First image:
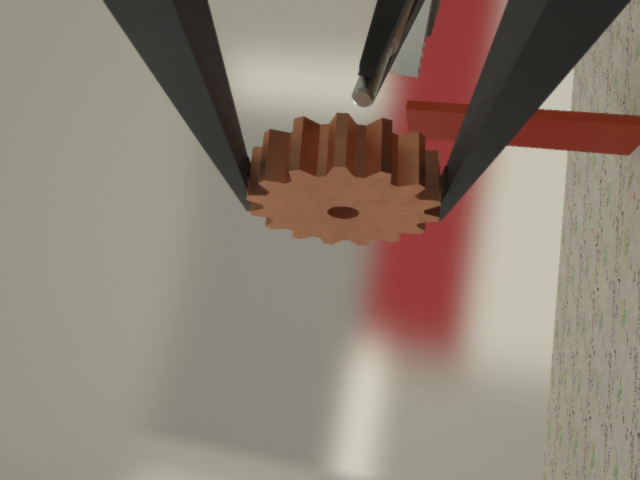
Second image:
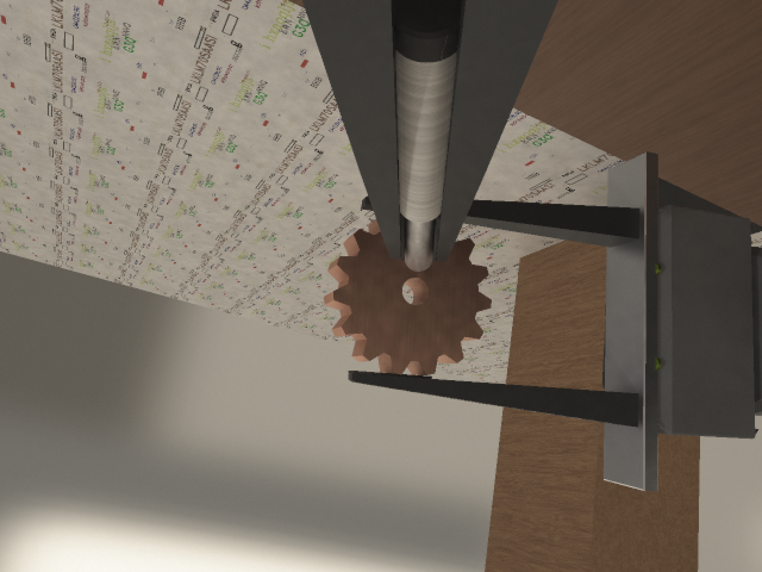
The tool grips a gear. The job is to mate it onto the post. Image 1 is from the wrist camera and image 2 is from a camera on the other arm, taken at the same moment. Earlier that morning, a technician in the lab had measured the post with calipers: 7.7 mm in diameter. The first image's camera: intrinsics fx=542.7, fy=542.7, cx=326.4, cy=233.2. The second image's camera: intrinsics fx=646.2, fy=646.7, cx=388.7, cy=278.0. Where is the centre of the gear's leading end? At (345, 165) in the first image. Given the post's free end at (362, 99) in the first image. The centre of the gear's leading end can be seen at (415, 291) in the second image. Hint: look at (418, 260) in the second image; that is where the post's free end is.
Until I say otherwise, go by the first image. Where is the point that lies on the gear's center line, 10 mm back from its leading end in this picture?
(343, 196)
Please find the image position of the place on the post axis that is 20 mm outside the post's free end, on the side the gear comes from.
(347, 137)
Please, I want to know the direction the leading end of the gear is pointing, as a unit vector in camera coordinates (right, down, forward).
[0.06, -0.93, 0.36]
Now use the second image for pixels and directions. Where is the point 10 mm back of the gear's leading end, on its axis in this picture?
(405, 294)
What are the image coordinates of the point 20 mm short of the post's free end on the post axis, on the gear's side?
(417, 285)
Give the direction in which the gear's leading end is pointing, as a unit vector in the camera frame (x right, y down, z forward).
[0.29, -0.13, -0.95]
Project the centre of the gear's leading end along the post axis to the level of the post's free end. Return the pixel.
(416, 252)
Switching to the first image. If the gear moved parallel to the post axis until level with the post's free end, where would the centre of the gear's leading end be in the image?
(368, 102)
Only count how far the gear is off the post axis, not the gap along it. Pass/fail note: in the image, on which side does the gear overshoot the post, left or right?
Right
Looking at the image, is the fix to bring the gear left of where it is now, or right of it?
The fix is to bring it left.
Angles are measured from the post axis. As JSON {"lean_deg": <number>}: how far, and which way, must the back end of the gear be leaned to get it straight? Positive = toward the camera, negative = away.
{"lean_deg": 17}
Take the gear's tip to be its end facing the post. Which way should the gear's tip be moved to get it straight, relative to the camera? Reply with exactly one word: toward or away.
away
